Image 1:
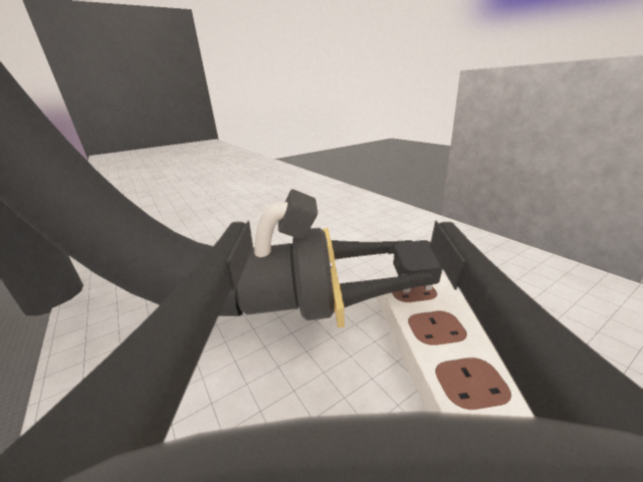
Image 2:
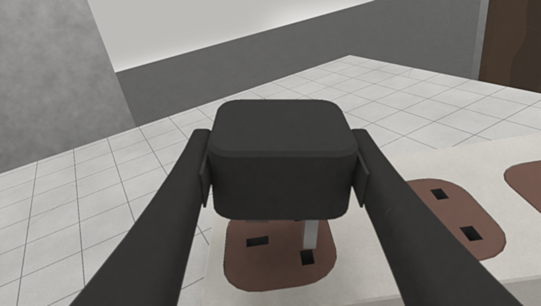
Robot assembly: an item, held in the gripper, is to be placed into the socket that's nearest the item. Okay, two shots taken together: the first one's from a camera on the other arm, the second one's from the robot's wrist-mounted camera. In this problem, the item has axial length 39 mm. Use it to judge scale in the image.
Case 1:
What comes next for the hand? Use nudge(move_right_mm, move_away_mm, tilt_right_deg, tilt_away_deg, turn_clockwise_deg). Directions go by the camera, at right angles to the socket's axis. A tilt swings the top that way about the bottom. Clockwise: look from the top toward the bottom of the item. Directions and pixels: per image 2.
nudge(-1.6, 0.1, -9, 2, -2)
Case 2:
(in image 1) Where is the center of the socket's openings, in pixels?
(412, 289)
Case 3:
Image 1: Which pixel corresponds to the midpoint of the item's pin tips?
(413, 283)
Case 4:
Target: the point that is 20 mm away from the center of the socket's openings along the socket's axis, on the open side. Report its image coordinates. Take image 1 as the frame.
(413, 273)
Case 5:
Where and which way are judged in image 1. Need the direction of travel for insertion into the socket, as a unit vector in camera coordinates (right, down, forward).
[0.05, 0.89, 0.45]
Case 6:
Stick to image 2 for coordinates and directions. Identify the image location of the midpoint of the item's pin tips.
(278, 219)
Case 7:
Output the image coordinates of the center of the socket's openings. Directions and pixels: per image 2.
(277, 238)
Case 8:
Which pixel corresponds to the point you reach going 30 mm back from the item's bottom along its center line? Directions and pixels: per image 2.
(280, 147)
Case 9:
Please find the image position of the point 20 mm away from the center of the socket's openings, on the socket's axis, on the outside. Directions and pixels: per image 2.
(268, 195)
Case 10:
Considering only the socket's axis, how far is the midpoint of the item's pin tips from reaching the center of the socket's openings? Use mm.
8.6 mm
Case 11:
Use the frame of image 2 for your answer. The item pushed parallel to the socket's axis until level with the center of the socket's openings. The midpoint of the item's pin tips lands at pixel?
(281, 237)
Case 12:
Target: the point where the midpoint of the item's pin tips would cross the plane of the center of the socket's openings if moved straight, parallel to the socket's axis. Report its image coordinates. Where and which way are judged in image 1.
(413, 290)
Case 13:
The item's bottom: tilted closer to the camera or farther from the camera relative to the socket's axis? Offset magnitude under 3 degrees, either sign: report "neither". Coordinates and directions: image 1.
farther
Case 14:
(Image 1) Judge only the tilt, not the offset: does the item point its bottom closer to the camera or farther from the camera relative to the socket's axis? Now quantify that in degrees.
farther, 9 degrees
